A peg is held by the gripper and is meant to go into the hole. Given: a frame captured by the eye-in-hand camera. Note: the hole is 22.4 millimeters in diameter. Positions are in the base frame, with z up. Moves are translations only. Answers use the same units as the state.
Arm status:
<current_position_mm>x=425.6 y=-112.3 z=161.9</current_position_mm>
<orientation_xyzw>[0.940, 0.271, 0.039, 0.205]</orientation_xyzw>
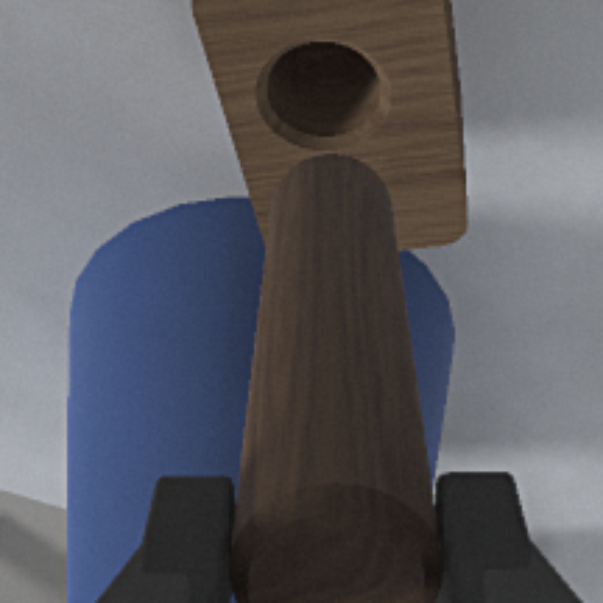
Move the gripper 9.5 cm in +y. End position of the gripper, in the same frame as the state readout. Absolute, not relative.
x=425.6 y=-17.3 z=161.9

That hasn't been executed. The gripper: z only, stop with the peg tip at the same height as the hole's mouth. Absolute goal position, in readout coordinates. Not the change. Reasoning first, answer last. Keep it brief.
Now at x=425.6 y=-112.3 z=161.9
Move by x=0.0 y=0.0 z=-31.3
x: 425.6 + 0.0 = 425.6
y: -112.3 + 0.0 = -112.3
z: 161.9 - 31.3 = 130.6
So: x=425.6 y=-112.3 z=130.6
